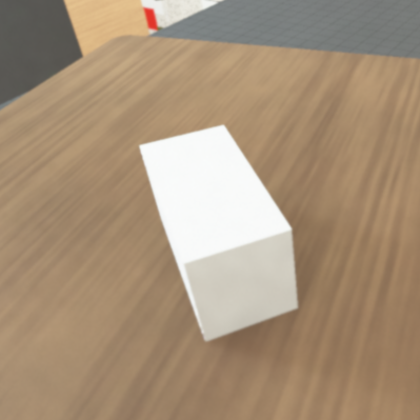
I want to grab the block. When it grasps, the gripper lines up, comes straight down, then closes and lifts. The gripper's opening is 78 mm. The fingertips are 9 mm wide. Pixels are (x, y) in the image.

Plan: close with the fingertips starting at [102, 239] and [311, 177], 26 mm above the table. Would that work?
Yes.
